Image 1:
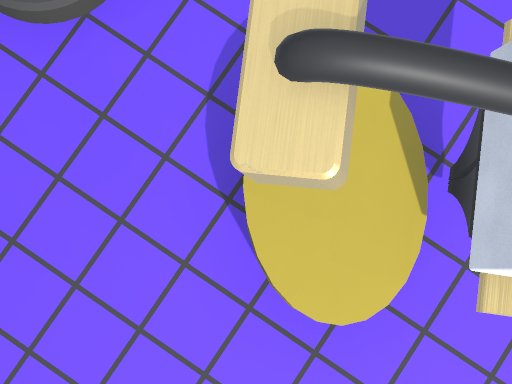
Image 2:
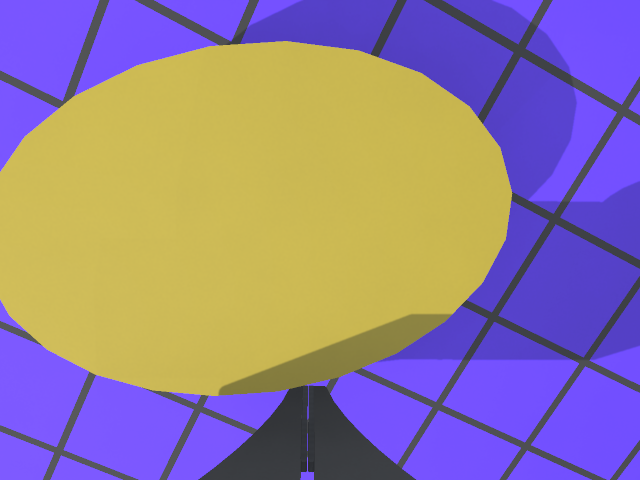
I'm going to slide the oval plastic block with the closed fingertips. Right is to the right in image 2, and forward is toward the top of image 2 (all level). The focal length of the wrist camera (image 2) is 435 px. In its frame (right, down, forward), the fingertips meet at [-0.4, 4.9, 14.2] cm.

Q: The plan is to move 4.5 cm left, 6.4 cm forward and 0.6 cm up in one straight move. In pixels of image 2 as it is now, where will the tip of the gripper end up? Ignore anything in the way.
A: [145, 197]

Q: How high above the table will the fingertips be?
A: 1.6 cm

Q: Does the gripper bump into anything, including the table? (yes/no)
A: yes
